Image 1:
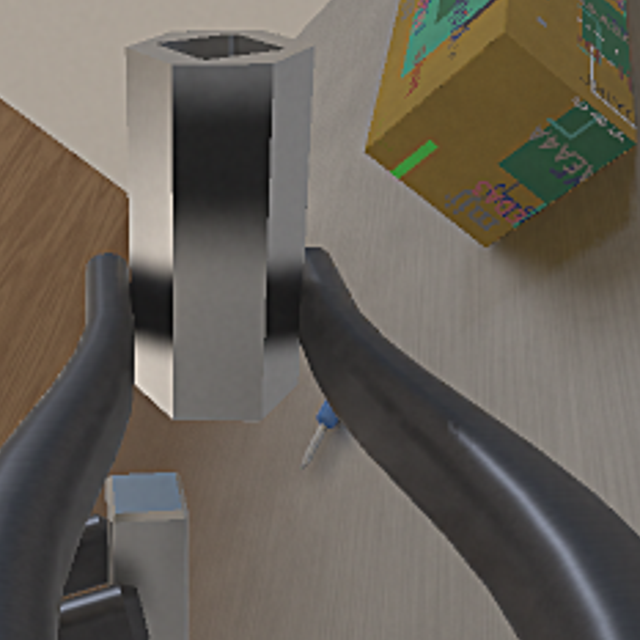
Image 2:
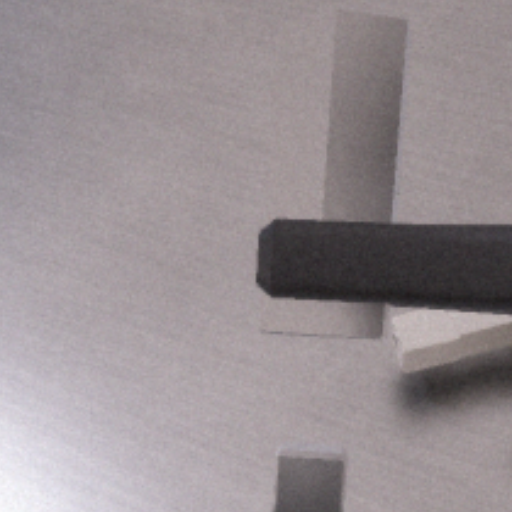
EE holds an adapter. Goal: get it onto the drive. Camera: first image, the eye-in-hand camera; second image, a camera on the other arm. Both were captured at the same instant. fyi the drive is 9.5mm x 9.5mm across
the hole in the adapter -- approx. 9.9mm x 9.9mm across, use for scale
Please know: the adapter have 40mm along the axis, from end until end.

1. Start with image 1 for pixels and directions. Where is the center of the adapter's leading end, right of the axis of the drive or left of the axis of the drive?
Right
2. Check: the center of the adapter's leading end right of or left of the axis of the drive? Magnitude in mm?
8.2 mm right
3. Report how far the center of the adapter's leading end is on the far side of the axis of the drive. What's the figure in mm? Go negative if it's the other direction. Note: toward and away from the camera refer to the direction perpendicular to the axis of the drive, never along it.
0.6
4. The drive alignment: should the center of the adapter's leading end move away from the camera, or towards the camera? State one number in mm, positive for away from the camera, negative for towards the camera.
-0.6
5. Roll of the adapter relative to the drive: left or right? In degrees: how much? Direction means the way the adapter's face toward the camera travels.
24° right
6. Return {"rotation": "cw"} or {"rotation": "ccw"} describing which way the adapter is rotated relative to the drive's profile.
{"rotation": "ccw"}
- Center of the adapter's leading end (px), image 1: [214, 384]
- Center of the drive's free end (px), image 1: [145, 492]
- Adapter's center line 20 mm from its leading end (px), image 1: [217, 224]
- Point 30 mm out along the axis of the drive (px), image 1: [142, 266]
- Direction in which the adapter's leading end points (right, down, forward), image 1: [0.02, 0.92, 0.39]
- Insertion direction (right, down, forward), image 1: [0.02, 0.92, 0.39]
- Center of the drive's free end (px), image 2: [312, 447]
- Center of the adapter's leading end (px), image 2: [324, 335]
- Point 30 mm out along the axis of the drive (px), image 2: [328, 216]
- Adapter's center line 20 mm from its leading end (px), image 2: [334, 186]
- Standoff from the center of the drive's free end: 14.7 mm
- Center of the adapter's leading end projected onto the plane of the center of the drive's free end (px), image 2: [317, 439]
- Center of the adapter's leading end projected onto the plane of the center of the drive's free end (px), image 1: [213, 490]
